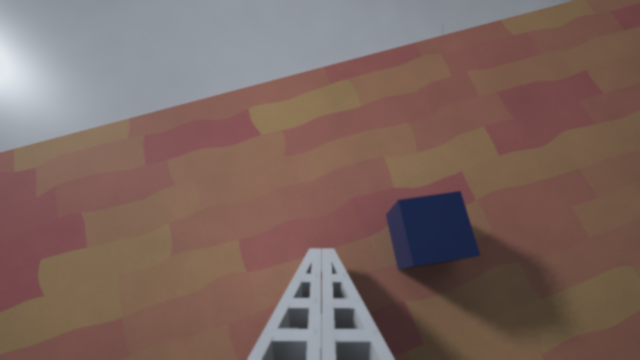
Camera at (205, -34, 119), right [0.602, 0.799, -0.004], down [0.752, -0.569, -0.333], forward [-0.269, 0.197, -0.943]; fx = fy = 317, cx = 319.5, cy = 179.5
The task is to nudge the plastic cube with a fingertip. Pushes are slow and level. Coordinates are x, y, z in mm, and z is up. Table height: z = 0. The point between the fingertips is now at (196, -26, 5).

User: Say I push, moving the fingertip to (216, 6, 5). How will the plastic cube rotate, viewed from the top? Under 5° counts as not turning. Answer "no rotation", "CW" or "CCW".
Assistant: CCW

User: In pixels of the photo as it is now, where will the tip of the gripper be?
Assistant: (430, 246)

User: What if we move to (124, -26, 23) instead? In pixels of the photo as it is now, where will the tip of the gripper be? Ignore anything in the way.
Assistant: (201, 88)
